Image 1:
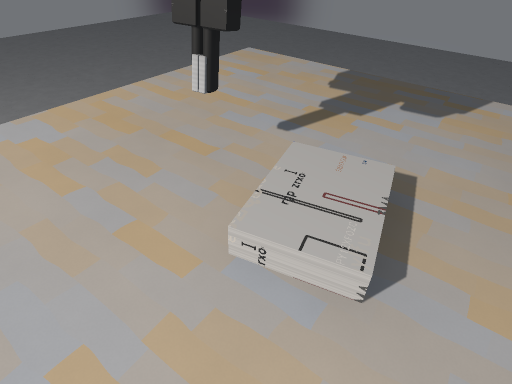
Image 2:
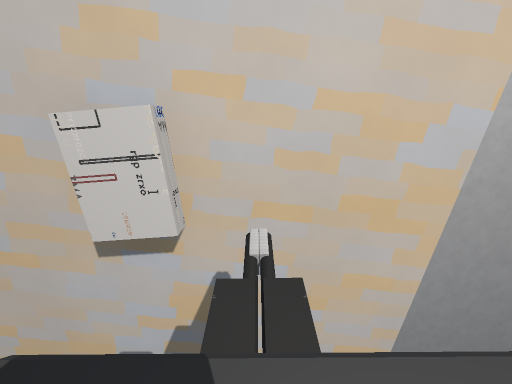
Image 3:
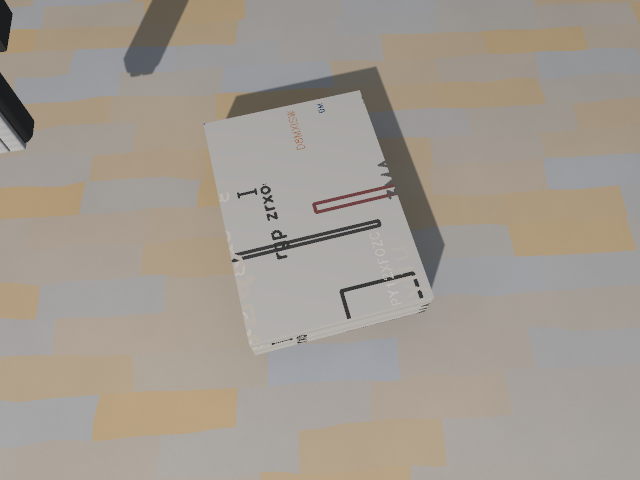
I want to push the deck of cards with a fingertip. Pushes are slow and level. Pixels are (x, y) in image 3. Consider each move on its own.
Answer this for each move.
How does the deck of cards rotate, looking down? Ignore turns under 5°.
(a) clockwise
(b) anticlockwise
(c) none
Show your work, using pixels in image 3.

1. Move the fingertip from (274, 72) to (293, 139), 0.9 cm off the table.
Center of mass: (310, 214)
Looking along the push, its line passes 0.1 cm left of the center of mass.
That leaves almost no lever to turn it.
Answer: c

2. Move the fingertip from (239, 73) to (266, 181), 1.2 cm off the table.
Center of mass: (310, 214)
Looking along the push, its line passes 1.3 cm right of the center of mass.
Pushing on the right turns it counterclockwise.
Answer: b

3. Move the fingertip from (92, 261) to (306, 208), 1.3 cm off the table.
Center of mass: (310, 214)
Looking along the push, its line passes 0.1 cm left of the center of mass.
That leaves almost no lever to turn it.
Answer: c

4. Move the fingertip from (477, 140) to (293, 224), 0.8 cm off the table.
Center of mass: (310, 214)
The line of the push goes through the center of mass.
That leaves almost no lever to turn it.
Answer: c

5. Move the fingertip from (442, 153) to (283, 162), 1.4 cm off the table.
Center of mass: (310, 214)
Looking along the push, its line passes 2.1 cm right of the center of mass.
Pushing on the right turns it counterclockwise.
Answer: b

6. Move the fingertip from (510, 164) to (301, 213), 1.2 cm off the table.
Center of mass: (310, 214)
The line of the push goes through the center of mass.
That leaves almost no lever to turn it.
Answer: c
